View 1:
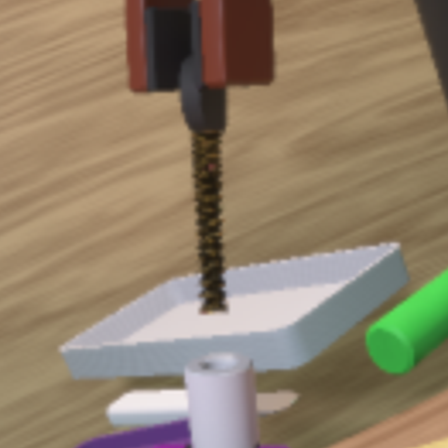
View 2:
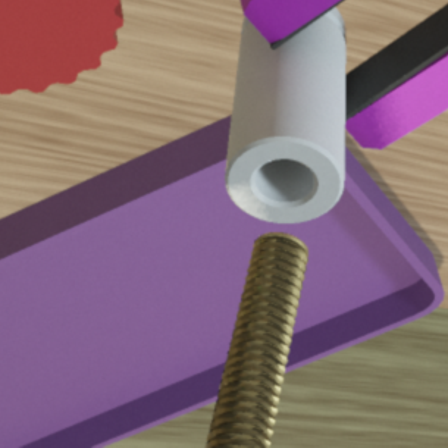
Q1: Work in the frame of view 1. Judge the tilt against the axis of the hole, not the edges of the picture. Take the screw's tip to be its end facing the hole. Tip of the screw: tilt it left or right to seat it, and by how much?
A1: Right by 1.5°

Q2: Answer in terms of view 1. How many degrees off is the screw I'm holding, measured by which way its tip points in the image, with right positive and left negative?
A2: -1.5°

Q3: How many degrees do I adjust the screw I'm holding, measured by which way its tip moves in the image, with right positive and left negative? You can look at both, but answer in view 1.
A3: 1.5°

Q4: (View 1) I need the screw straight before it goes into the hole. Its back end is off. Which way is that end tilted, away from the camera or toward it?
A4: Away from the camera.

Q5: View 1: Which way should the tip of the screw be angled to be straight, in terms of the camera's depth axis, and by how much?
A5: Away from the camera, 10.5°

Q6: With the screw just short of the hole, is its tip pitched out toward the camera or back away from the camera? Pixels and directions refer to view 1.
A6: Out toward the camera
